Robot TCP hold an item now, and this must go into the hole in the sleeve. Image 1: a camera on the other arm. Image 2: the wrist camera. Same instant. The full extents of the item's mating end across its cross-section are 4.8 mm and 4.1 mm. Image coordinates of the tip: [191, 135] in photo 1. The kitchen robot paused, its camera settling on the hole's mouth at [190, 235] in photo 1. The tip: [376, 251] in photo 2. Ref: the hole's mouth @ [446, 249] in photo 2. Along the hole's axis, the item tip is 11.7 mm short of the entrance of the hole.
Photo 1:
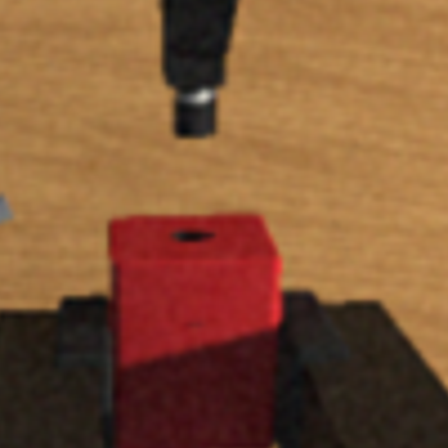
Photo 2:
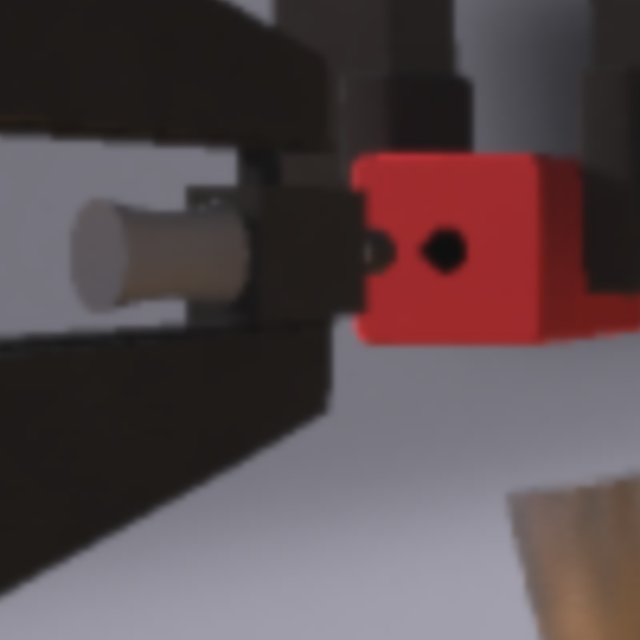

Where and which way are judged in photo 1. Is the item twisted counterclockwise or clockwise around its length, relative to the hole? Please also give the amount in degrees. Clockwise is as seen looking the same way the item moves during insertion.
Unclear from this view: somewhere between 17° clockwise and 12° counterclockwise. I'd look again from closer, or from another side.
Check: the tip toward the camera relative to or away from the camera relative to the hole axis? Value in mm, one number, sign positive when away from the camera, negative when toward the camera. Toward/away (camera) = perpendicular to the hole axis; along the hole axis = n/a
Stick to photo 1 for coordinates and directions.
0.0
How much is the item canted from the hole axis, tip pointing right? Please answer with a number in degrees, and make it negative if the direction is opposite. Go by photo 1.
0
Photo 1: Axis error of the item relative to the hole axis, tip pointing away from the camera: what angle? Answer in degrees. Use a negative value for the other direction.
0
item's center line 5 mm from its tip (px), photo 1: [191, 90]
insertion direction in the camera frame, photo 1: [0.02, 0.90, 0.43]
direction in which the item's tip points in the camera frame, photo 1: [0.03, 0.90, 0.43]
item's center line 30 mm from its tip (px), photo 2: [142, 255]
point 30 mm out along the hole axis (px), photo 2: [245, 253]
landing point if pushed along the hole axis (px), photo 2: [445, 249]
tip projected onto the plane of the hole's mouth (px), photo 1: [190, 235]
